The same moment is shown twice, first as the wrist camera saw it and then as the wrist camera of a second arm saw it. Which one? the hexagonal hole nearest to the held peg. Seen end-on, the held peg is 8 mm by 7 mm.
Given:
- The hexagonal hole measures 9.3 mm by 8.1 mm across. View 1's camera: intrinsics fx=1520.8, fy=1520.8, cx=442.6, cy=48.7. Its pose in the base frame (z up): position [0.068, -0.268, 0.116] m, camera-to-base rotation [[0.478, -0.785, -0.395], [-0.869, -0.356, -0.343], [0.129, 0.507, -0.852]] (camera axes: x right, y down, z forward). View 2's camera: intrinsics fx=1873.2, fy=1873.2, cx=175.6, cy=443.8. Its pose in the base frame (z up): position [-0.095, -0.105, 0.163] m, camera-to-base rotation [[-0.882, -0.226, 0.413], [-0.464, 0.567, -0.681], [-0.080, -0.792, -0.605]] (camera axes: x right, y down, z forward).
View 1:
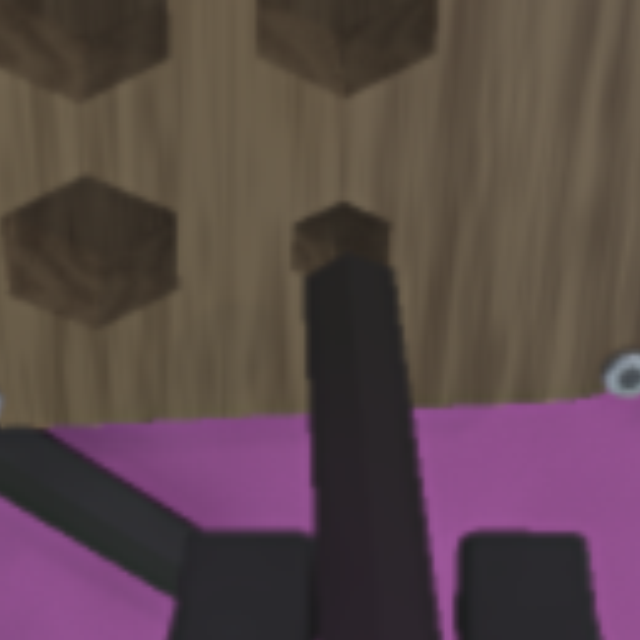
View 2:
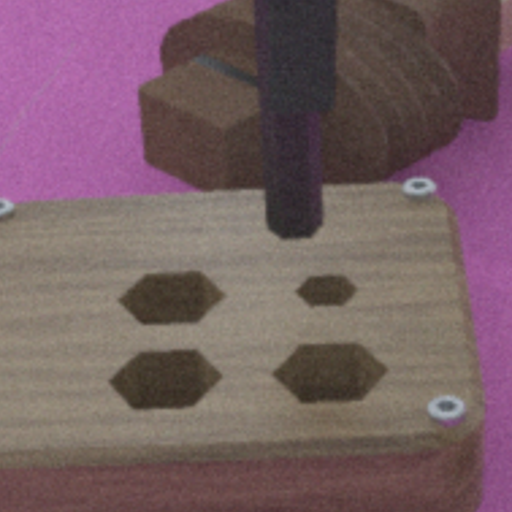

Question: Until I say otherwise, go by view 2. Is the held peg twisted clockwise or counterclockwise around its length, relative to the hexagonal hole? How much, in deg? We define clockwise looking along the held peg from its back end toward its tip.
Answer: Counterclockwise, 5°
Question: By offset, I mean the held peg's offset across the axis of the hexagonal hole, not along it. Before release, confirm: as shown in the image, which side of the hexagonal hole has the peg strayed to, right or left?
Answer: Left
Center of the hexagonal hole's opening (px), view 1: (340,246)
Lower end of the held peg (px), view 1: (350,294)
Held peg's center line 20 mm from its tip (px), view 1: (367,496)
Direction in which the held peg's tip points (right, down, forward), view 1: [-0.11, -0.51, 0.85]
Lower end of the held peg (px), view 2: (295,225)
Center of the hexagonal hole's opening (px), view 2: (326,290)
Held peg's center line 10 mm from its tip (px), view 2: (292,163)
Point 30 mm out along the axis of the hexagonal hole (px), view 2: (319,101)
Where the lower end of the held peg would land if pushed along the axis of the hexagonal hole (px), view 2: (298,292)
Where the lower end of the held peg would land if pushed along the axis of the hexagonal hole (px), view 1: (340,206)
